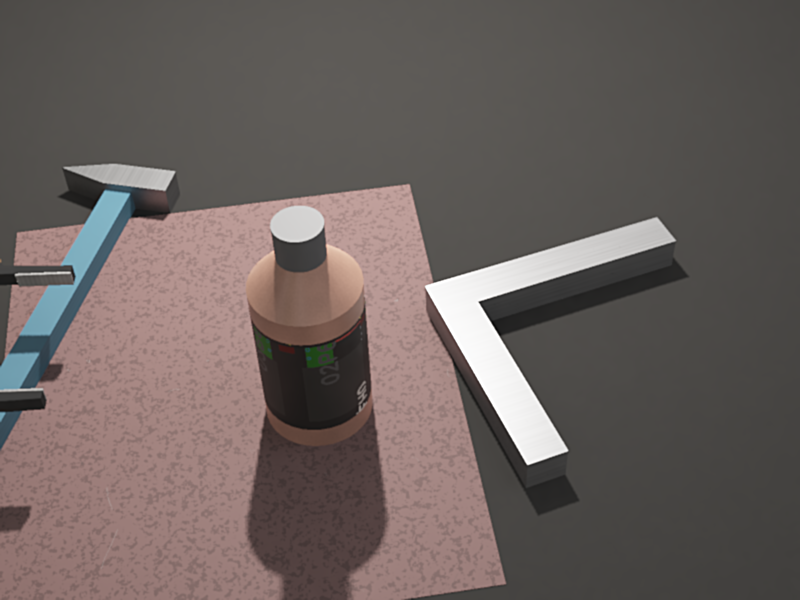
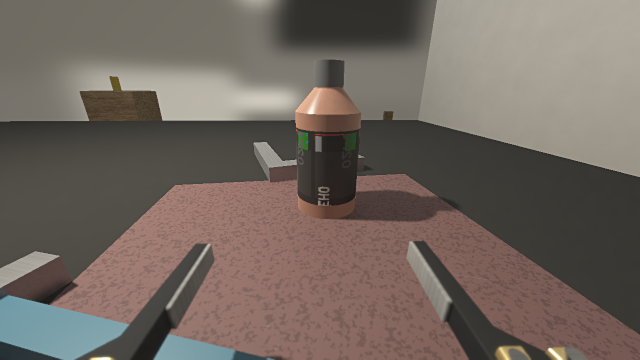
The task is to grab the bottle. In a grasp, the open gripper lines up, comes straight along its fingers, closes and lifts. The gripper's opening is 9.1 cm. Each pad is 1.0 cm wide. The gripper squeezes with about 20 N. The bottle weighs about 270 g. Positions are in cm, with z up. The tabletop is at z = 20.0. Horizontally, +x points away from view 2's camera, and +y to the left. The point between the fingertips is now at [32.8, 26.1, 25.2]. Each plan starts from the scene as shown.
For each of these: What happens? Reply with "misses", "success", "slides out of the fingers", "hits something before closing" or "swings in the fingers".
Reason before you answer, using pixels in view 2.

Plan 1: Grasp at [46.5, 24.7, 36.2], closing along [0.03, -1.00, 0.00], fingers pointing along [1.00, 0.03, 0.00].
Open fingertips: [279, 38] and [386, 40]
Their height above the table: 16.2 cm
Way in: clear.
Between the pads: nothing. They close 1.0 cm to the side of it.
Answer: misses

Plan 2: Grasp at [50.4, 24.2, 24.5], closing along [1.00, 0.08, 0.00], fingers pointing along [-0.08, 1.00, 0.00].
Open fingertips: [328, 150] and [338, 173]
Their height above the table: 4.5 cm
Way in: a finger hits the bottle at [353, 177].
Answer: hits something before closing

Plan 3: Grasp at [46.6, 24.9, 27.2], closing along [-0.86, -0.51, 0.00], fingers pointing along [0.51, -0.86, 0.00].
Open fingertips: [307, 136] and [358, 155]
Their height above the table: 7.2 cm
Way in: clear.
The fingers overlap it by 2.7 cm from their tips.
Width at the pads: 6.2 cm
Once gripped, the pads press on it about 10° from head-on.
Weight: about 270 g
Center of mass: [327, 153]
The pads can hold that.
Answer: success
